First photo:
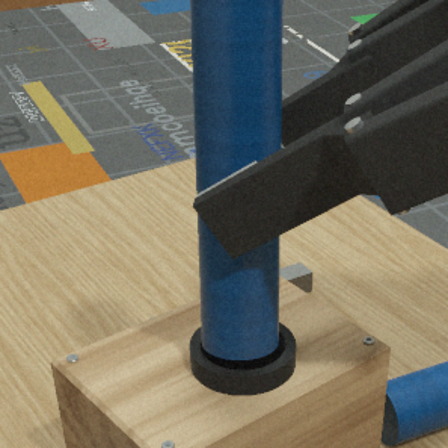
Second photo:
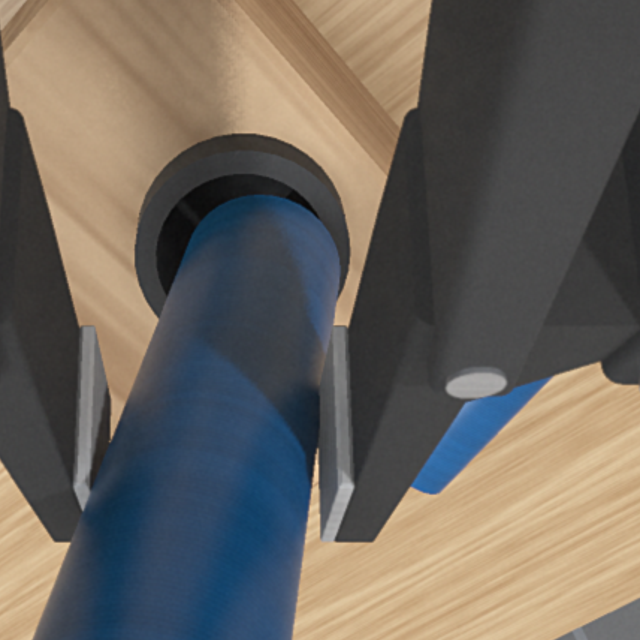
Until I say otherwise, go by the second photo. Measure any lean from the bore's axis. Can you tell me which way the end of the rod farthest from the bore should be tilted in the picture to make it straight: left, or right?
Right

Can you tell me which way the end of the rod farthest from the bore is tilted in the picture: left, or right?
Left

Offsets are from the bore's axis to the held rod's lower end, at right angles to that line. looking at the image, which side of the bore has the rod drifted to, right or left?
right

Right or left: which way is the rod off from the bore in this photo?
It's off to the right.

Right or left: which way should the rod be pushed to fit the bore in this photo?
It should be pushed to the left.

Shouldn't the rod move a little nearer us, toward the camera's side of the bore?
Yes

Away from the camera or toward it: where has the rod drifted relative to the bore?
Away from it

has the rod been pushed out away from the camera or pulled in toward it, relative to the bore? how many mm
pushed out away from the camera, 0.7 mm
